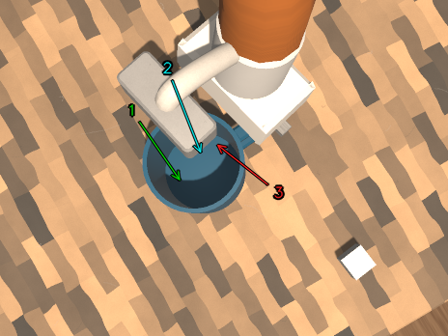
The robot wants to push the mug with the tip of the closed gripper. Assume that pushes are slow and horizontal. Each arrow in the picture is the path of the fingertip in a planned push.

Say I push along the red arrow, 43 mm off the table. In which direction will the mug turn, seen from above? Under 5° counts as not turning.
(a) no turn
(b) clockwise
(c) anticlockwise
c
